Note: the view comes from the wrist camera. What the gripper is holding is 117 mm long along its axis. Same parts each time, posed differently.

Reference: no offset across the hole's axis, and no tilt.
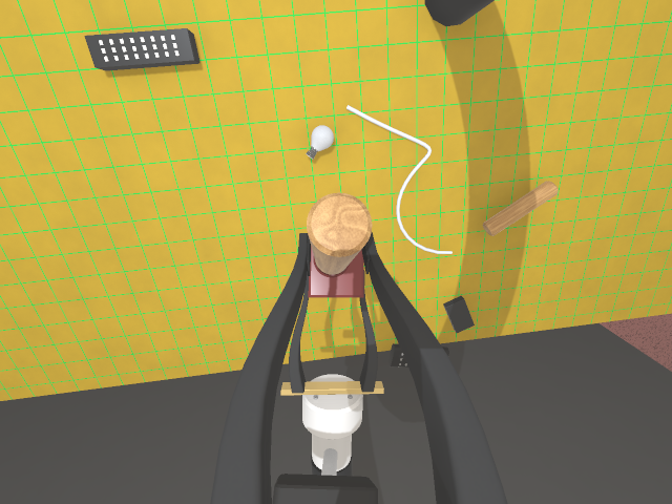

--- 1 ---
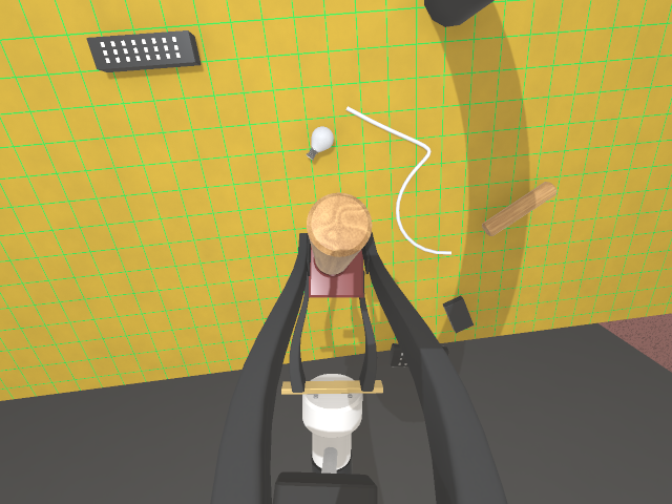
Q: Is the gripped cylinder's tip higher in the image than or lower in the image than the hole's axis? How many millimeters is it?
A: 0.0 mm
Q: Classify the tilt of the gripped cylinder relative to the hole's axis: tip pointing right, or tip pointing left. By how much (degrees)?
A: 0°

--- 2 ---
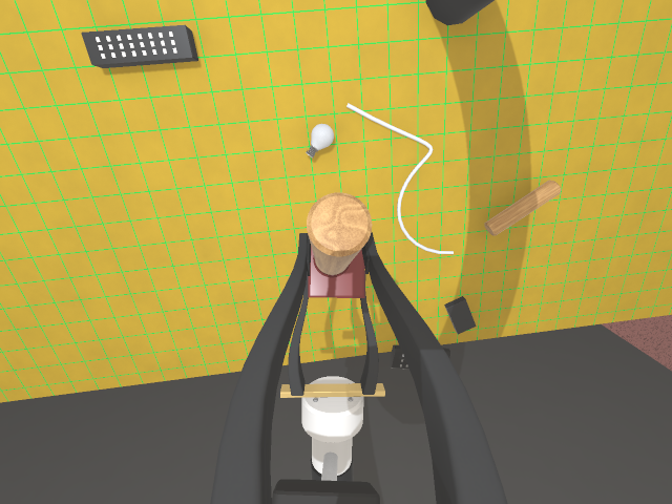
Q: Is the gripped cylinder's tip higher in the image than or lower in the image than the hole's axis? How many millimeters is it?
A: 0.0 mm
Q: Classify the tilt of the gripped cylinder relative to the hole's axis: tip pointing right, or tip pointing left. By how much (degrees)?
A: 0°

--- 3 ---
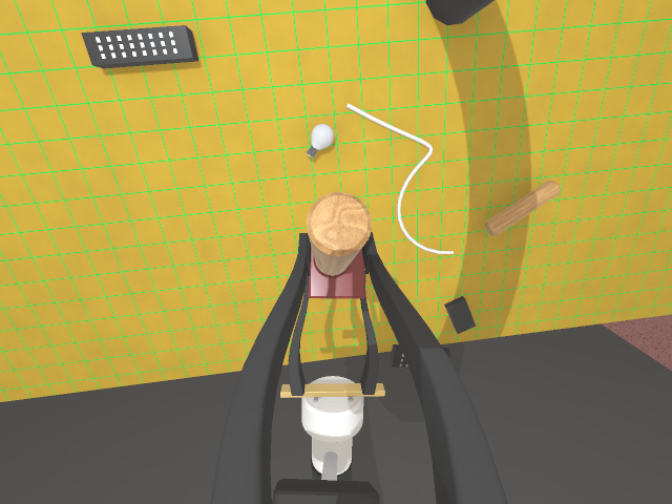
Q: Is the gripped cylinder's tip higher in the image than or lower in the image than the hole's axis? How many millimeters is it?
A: 0.0 mm
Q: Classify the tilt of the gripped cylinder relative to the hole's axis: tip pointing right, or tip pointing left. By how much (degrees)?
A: 0°

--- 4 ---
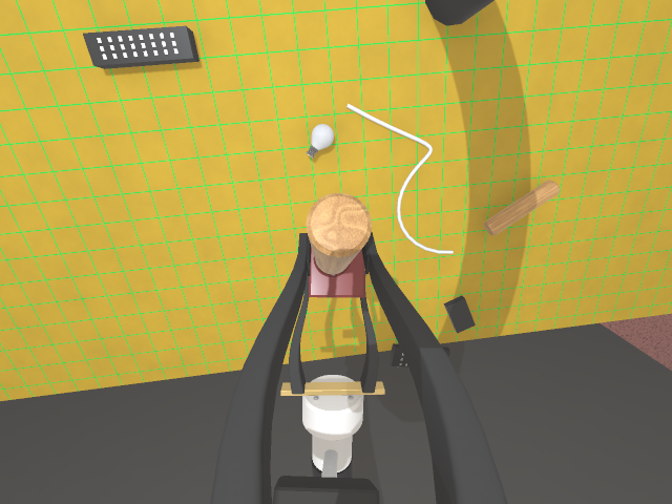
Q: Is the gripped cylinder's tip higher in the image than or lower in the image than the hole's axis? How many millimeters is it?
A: 0.1 mm higher
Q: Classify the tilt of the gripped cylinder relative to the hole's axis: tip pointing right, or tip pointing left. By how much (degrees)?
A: 0°

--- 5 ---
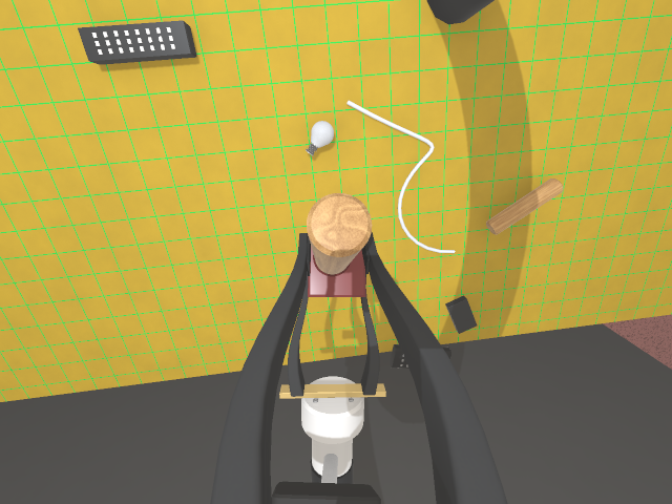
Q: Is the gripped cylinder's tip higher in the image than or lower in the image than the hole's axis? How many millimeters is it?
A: 0.1 mm lower
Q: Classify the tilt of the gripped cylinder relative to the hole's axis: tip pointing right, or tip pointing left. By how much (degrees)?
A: 0°

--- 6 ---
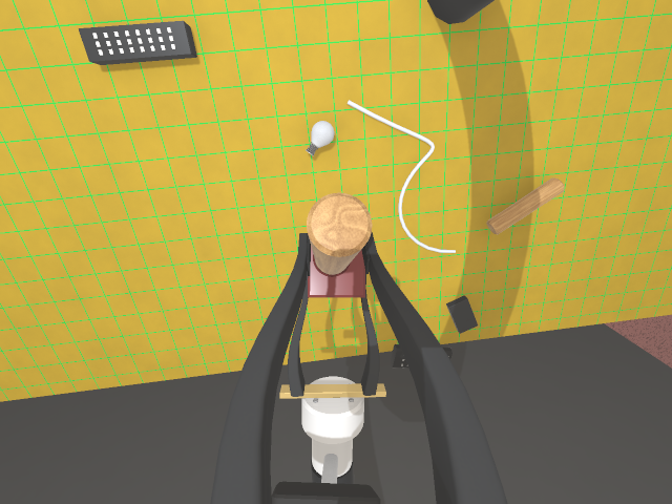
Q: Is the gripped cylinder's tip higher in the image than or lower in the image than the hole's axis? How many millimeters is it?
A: 0.0 mm
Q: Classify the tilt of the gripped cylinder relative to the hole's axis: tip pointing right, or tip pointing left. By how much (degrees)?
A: 0°
